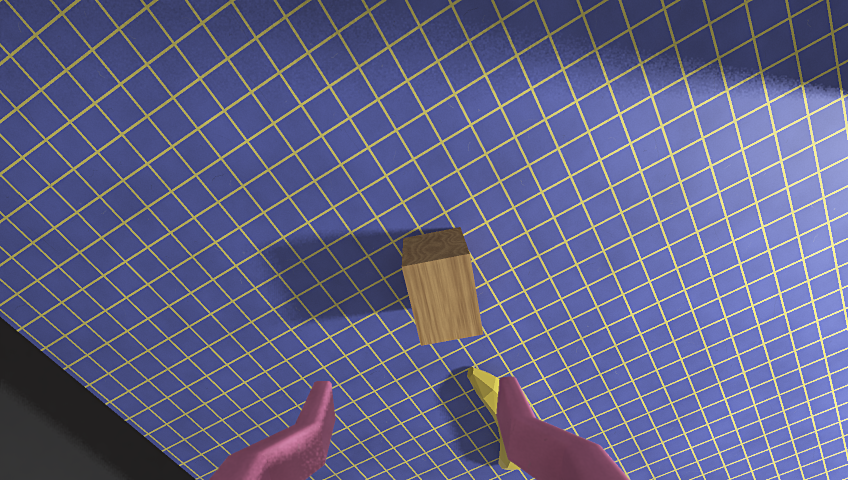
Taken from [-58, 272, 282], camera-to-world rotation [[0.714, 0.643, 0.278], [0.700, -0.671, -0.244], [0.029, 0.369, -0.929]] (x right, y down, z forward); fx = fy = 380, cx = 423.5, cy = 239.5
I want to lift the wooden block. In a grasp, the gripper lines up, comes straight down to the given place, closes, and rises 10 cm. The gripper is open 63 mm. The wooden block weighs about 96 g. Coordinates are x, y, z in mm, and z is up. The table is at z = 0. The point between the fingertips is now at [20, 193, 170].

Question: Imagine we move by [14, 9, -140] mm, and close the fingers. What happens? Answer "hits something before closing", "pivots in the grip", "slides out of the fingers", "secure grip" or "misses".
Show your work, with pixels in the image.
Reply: Open fingertips: [394, 258] and [480, 256]
Their height above the table: 30 mm
Way in: clear.
The fingers overlap it by 23 mm from their tips.
Width at the pads: 49 mm
Once gripped, the pads press on it about 5° from head-on.
Weight: about 96 g
Center of mass: [441, 284], 26 mm horizontally from the middle of where it's gripped
The pads can hold that.
Answer: secure grip

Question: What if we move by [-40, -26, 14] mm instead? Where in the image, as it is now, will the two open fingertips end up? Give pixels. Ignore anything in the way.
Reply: [182, 415] and [370, 410]

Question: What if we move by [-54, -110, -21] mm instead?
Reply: [99, 440] and [236, 436]

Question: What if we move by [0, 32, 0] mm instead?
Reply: [390, 351] and [563, 347]

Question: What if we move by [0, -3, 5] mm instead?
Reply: [325, 416] and [494, 412]
